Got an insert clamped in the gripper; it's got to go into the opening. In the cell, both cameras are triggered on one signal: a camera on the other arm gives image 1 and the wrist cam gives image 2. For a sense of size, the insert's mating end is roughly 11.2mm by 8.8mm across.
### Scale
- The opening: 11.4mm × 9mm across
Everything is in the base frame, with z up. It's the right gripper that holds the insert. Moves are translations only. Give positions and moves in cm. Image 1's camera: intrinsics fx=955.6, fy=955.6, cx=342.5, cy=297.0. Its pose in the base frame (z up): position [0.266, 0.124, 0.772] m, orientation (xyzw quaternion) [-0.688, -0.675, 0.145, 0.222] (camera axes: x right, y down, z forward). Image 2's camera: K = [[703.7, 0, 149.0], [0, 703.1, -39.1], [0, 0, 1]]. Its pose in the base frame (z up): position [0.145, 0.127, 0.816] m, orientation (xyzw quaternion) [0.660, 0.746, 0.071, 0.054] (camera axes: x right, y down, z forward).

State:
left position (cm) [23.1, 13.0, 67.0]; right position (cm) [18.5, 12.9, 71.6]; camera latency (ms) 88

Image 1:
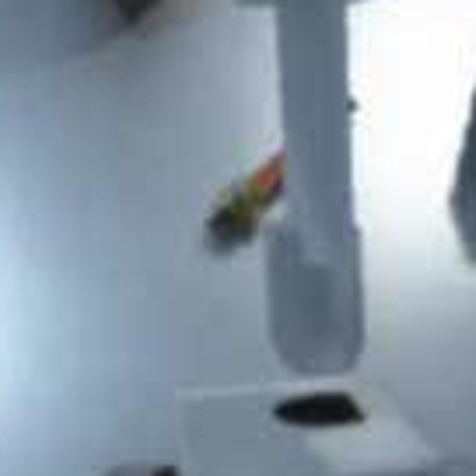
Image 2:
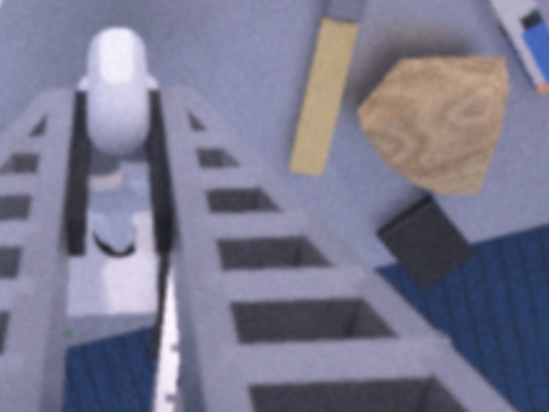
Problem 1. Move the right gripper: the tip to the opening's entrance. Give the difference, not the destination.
[0.3, 0.0, -0.3]

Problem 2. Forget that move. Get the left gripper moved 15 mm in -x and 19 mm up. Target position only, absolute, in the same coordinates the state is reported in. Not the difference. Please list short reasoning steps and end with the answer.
Now at [23.1, 13.0, 67.0]
Move by [-1.5, 0.0, 1.9]
x: 23.1 - 1.5 = 21.6
y: 13.0 + 0.0 = 13.0
z: 67.0 + 1.9 = 68.9
Answer: [21.6, 13.0, 68.9]
